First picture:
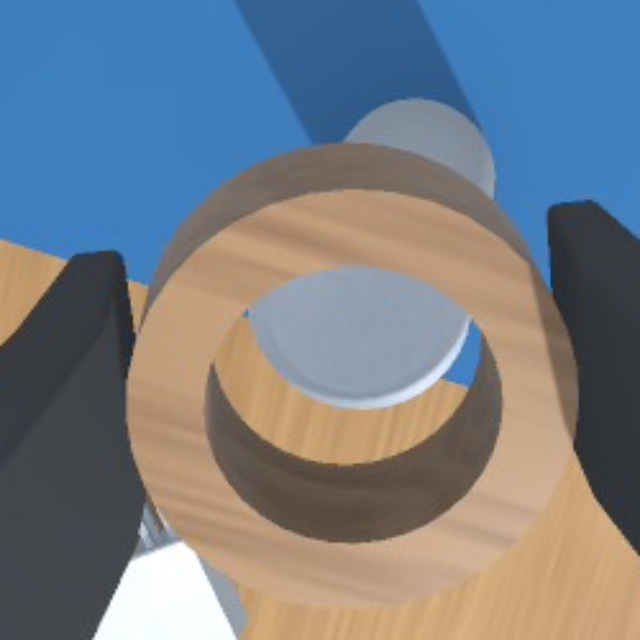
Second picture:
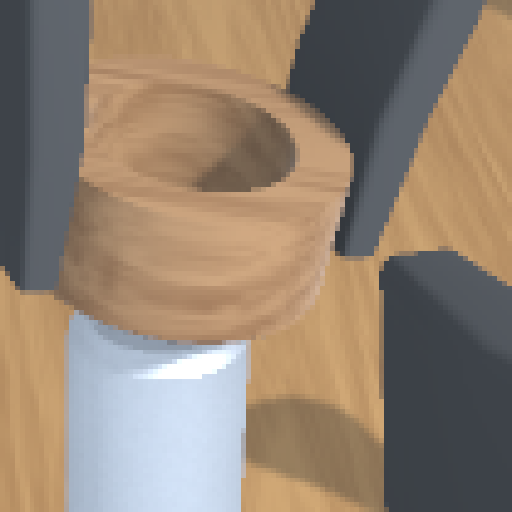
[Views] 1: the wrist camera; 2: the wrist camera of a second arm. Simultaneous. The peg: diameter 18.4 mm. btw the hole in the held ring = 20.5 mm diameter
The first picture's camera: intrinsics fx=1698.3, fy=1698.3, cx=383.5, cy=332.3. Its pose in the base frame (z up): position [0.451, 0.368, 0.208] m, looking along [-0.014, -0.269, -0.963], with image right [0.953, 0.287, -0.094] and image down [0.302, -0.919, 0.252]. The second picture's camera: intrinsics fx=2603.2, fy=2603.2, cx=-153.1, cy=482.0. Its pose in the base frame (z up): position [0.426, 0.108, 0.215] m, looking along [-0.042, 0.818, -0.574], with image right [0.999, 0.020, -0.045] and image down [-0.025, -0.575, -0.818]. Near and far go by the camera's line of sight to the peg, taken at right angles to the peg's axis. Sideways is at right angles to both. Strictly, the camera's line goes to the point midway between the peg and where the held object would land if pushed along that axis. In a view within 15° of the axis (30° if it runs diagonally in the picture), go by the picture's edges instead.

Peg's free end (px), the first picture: (355, 307)
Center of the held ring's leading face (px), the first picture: (346, 341)
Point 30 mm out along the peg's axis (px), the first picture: (303, 420)
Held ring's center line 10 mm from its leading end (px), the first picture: (351, 389)
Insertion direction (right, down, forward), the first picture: [0.09, -0.25, 0.96]
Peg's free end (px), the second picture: (158, 314)
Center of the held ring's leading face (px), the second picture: (164, 255)
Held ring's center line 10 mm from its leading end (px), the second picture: (185, 168)
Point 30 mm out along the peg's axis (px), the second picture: (166, 41)
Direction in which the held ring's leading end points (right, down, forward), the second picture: [-0.12, 0.79, 0.61]
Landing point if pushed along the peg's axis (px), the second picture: (163, 318)
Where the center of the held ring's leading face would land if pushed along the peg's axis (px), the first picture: (357, 317)
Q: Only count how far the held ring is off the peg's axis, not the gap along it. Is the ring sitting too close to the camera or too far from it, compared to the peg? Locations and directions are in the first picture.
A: Too far
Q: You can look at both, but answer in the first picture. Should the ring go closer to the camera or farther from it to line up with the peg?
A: Closer
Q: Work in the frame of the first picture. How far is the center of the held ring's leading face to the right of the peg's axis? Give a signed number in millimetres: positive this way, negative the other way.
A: 0.5
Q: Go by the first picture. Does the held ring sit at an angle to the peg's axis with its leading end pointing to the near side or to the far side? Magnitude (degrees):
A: Near side, 1°
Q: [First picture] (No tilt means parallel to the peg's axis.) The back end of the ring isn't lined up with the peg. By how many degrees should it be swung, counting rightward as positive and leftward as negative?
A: -10°
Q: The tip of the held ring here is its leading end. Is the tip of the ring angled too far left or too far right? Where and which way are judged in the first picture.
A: Too far left
